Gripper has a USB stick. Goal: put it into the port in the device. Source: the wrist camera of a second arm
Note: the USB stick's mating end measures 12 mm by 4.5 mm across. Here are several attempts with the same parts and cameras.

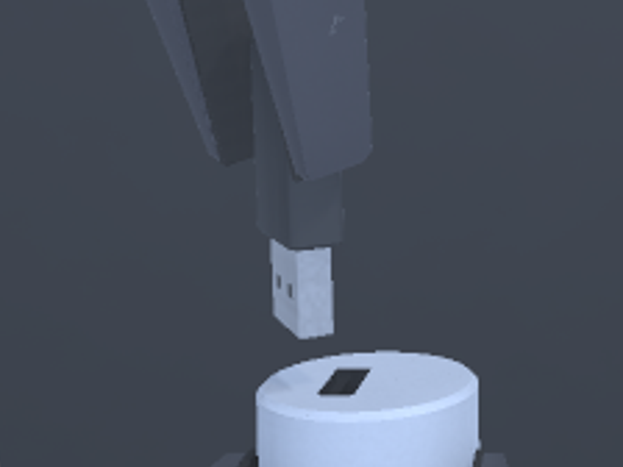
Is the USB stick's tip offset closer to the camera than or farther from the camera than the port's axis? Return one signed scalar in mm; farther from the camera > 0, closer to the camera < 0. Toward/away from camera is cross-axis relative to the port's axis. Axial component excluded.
1.6

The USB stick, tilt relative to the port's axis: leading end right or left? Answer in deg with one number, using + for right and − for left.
1
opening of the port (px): [344, 381]
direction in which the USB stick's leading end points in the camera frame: [0.00, 0.99, 0.15]

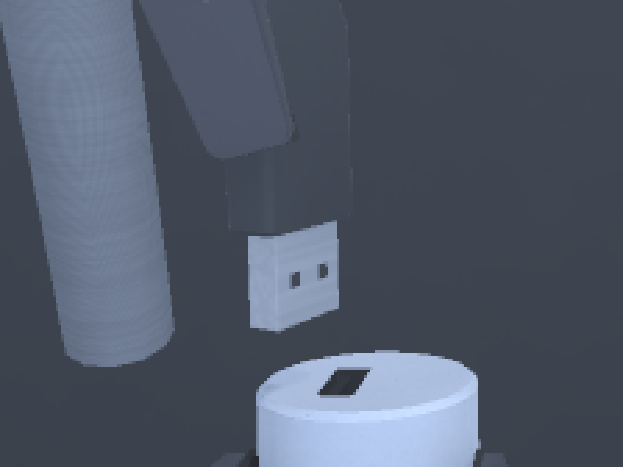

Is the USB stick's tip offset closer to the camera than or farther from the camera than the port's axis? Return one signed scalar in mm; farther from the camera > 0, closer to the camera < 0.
-5.4

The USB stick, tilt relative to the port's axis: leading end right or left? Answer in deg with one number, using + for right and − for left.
0
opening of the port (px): [344, 381]
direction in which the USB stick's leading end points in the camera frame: [0.00, 0.99, 0.13]

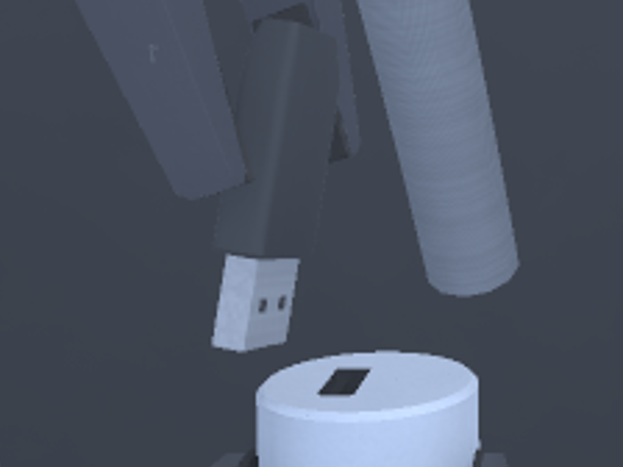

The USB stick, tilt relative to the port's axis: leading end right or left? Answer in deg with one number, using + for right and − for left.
-10
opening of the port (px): [344, 381]
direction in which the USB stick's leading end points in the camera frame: [-0.15, 0.99, -0.03]

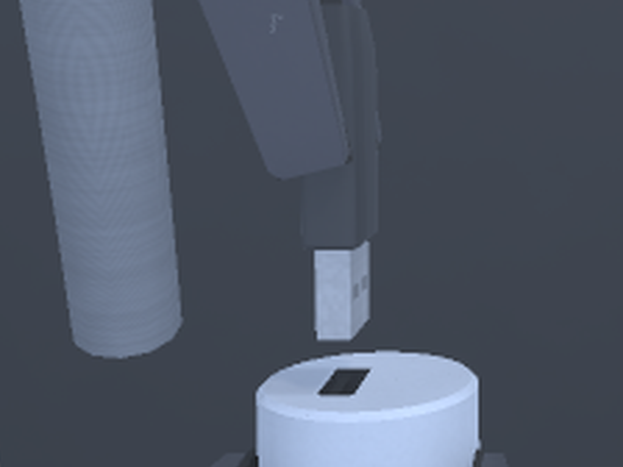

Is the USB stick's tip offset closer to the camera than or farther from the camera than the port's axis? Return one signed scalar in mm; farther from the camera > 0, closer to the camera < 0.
0.0

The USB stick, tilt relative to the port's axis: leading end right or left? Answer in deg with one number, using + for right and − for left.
0
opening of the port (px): [344, 381]
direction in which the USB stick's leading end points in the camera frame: [0.00, 1.00, 0.09]

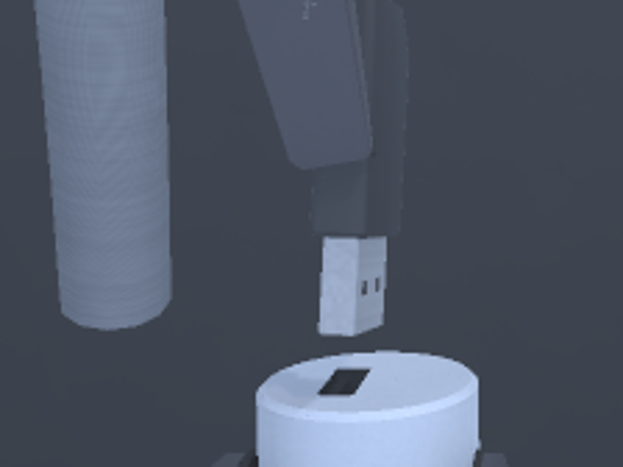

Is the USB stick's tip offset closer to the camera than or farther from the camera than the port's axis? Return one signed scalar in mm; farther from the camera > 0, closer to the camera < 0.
-5.9

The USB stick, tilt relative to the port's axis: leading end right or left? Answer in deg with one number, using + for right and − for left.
-4
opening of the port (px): [344, 381]
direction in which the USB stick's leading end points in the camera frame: [-0.05, 1.00, -0.04]

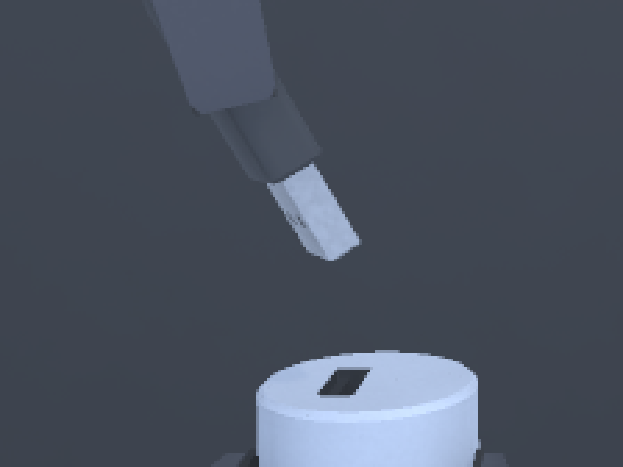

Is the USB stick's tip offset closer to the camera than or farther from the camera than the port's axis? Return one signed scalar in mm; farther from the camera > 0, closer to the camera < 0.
-2.9

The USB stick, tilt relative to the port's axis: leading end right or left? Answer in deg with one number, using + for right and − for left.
28
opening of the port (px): [344, 381]
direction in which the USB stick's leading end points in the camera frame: [0.44, 0.86, 0.26]

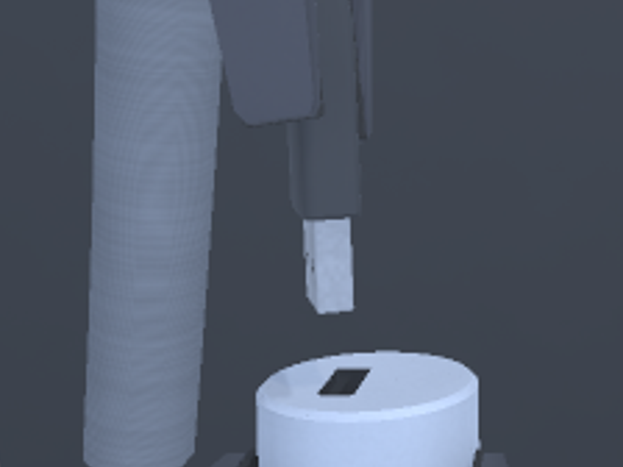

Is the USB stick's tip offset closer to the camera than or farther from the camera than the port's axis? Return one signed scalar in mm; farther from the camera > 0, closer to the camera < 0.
-1.4

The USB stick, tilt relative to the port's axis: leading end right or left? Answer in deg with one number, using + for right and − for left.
1
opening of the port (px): [344, 381]
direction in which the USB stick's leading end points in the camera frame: [0.03, 1.00, 0.08]

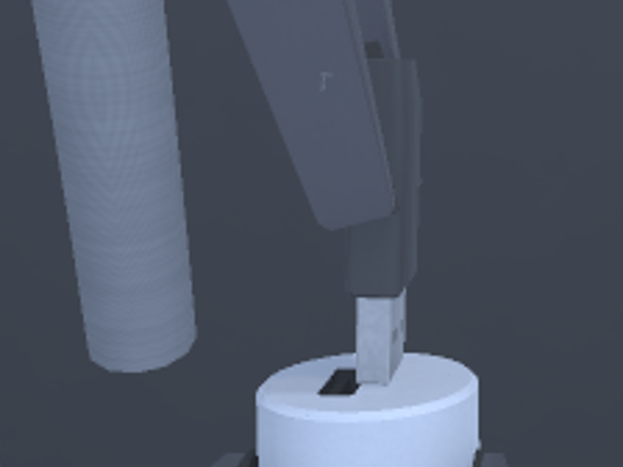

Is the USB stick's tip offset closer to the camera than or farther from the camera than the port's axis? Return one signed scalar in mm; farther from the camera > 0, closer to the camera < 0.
2.9

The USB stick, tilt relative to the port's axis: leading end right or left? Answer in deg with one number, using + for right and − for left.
-2
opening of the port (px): [344, 381]
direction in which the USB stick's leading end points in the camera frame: [-0.05, 0.99, 0.11]
